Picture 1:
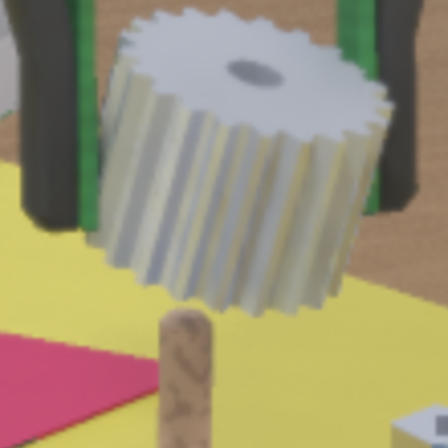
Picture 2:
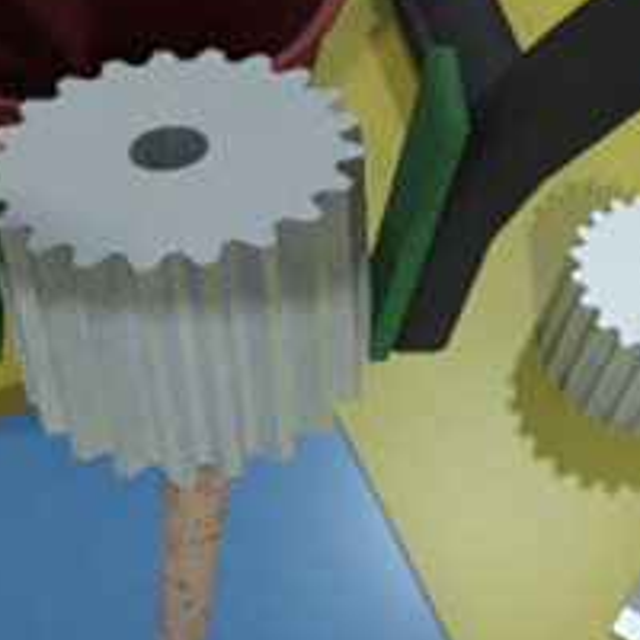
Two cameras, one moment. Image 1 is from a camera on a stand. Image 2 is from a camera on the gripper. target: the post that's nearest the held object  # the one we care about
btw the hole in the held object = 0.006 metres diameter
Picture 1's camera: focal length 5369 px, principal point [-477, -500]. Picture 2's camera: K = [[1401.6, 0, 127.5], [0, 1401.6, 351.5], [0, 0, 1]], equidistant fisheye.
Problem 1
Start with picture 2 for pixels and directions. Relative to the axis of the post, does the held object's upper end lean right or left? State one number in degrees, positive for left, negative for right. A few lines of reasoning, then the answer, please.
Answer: Leading end at [197, 354]
20 mm back along its center line: [168, 151]
If it were straight, that would be at [209, 204]
The difference has a component of 45.8 px left
At about 13.96 px/mm, that's 45.8 / 13.96 = 3.3 mm
Its upper end leans asin(3.3 / 20) = 9° that way, so its leading end points right
Final answer: 9
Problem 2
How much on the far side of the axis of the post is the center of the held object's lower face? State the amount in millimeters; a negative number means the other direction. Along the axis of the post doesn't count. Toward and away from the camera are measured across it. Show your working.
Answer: Picture 2: leading end at [197, 354], post at [199, 453]
Picture 1: leading end at [207, 246], post at [186, 312]
Let g be the gap along the axis, d the offset away from picture 2's camera, and s the offset to the right in picture 2
s ≈ -0.9 mm
In picture 2 it looks 8.1 mm out along the axis: 0.46 g + 0.89 d + 0.01 s = 8.1
In picture 1 it looks 6.9 mm out along the axis: 0.97 g - 0.24 d - 0.06 s = 6.9
Solving: g = 8.3 mm, d = 4.8 mm
Final answer: 4.8
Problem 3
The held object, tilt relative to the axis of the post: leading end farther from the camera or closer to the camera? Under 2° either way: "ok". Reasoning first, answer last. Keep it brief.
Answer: Leading end at [197, 354]
20 mm back along its center line: [168, 151]
If it were straight, that would be at [209, 204]
The difference has a component of 58.9 px farther from the camera
At about 10.84 px/mm, that's 58.9 / 10.84 = 5.4 mm
Its upper end leans asin(5.4 / 20) = 16° that way, so its leading end points closer to the camera
Final answer: Closer
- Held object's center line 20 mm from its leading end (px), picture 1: [254, 76]
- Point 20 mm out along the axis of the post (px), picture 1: [188, 124]
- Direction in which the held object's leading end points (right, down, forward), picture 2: [0.14, 0.74, 0.66]
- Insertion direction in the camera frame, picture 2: [0.00, 0.53, 0.85]
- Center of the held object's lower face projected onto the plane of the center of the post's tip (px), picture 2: [193, 403]
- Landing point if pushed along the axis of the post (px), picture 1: [206, 323]
